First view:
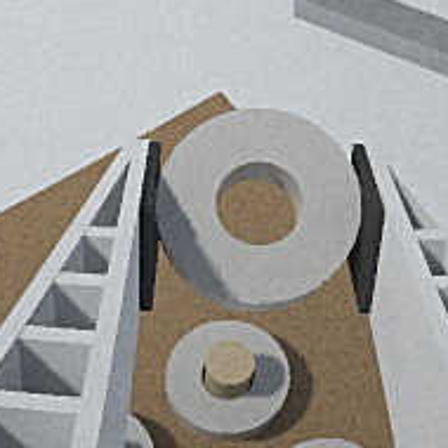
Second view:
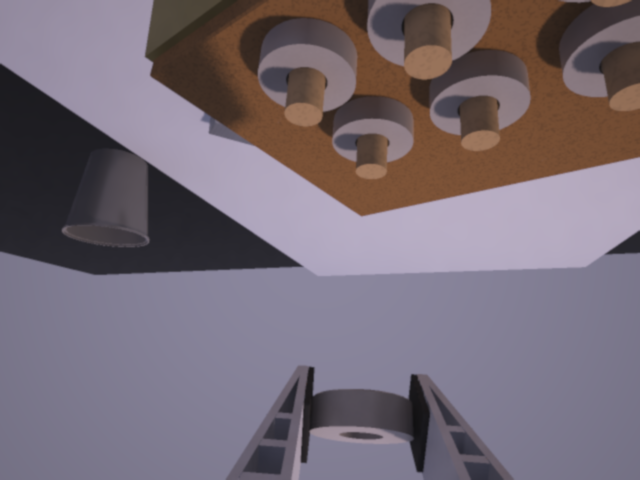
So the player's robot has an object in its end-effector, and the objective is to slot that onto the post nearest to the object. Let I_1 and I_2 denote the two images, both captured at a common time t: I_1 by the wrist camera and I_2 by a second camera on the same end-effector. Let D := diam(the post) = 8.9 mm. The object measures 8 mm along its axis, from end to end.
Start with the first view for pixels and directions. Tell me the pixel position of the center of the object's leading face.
(255, 218)

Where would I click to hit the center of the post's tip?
(230, 362)

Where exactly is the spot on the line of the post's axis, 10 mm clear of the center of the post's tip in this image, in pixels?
(233, 346)

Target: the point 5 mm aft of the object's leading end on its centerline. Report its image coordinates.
(257, 208)

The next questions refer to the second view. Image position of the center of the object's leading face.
(361, 401)

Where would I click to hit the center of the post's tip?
(371, 171)

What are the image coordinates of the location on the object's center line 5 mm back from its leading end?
(361, 423)

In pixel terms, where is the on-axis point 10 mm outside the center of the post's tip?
(369, 203)

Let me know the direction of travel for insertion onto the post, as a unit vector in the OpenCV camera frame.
[0.07, -0.94, 0.34]

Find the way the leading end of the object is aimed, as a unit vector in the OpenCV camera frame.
[0.07, -0.84, 0.54]

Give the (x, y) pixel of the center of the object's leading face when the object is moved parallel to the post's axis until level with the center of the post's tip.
(370, 172)

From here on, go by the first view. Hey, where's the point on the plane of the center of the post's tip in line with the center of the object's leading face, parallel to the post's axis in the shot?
(231, 361)

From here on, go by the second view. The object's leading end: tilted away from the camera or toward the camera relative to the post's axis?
Away

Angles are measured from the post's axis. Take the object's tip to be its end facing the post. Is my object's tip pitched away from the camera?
Yes.

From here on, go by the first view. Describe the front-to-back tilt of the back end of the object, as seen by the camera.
Leaning toward the camera

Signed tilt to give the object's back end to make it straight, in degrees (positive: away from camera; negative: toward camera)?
+13°
